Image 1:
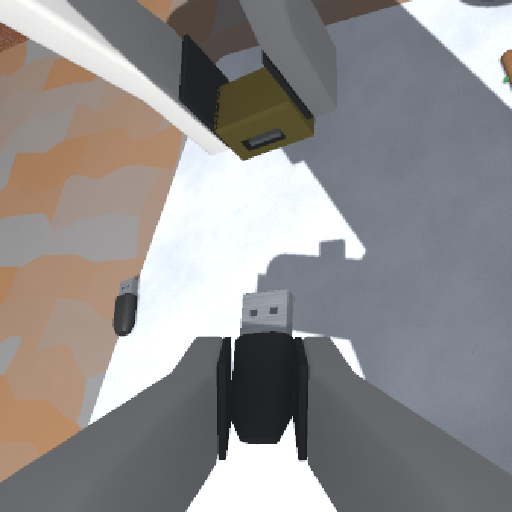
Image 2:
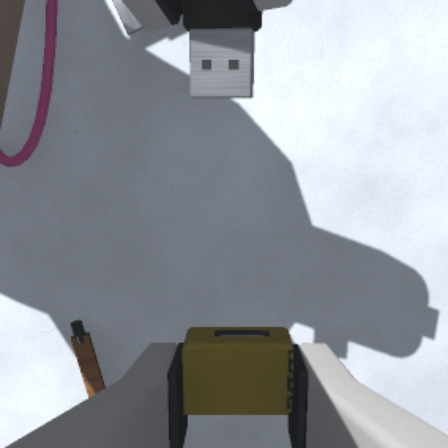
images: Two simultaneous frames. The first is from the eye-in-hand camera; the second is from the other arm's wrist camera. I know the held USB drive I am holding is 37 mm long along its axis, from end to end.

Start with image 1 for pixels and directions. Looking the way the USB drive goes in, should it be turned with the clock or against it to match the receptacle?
Against it
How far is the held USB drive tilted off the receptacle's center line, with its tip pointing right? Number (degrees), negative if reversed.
+0.6
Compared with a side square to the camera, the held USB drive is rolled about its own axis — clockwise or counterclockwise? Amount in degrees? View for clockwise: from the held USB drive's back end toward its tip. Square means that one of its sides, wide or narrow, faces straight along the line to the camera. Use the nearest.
Counterclockwise, 23.0°
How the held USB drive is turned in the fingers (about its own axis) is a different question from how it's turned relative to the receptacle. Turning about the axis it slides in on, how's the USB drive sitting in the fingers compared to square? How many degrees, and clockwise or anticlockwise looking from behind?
22.0 degrees anticlockwise
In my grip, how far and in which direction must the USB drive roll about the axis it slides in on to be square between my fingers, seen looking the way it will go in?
22.0° clockwise
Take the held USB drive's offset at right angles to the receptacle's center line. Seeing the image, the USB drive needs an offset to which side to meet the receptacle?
The left
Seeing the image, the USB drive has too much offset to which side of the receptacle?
The right
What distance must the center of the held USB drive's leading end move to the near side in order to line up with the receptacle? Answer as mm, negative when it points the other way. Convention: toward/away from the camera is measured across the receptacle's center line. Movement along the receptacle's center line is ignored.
-2.5
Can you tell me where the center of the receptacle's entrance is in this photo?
[263, 139]
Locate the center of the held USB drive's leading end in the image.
[268, 294]
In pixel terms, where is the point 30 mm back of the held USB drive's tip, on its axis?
[260, 411]
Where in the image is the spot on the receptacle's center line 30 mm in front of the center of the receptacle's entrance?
[257, 234]
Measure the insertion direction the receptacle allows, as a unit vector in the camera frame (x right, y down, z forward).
[0.07, -0.94, 0.33]
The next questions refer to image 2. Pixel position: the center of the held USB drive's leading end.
[221, 97]
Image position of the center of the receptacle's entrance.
[242, 333]
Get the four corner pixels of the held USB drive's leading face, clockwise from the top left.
[189, 97], [250, 96], [253, 98], [194, 98]
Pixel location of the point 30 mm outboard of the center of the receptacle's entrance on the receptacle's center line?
[243, 194]
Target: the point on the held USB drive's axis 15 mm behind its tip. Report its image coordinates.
[222, 12]
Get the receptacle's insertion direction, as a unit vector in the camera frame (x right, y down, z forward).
[0.00, 0.94, 0.34]
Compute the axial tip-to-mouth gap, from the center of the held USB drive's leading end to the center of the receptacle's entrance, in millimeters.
48.4 mm
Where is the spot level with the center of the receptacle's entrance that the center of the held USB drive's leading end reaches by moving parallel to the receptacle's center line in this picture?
[222, 333]
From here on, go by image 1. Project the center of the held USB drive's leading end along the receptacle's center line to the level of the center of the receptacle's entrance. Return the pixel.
[276, 134]
